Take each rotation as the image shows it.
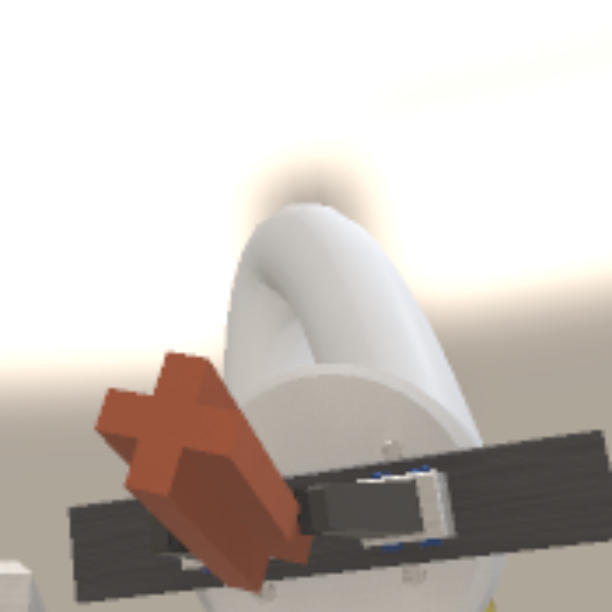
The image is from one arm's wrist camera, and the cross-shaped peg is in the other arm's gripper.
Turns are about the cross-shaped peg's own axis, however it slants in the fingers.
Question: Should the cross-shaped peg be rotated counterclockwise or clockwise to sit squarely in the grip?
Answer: Counterclockwise
